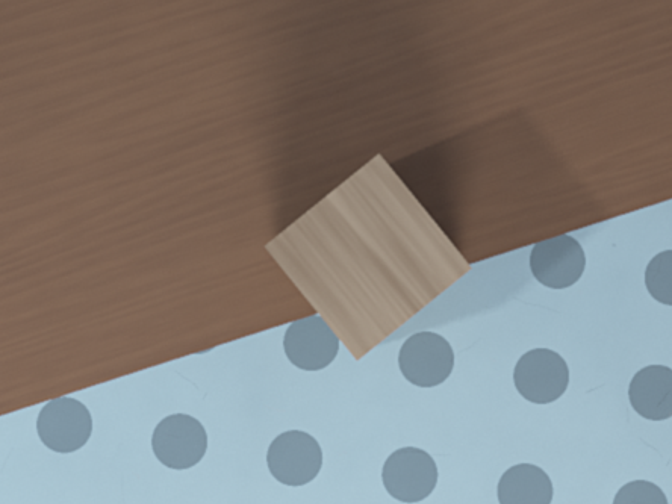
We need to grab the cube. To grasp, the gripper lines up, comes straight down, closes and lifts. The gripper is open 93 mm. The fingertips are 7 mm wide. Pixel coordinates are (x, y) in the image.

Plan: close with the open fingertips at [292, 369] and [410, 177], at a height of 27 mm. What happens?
It's held firmly, and lifts cleanly.
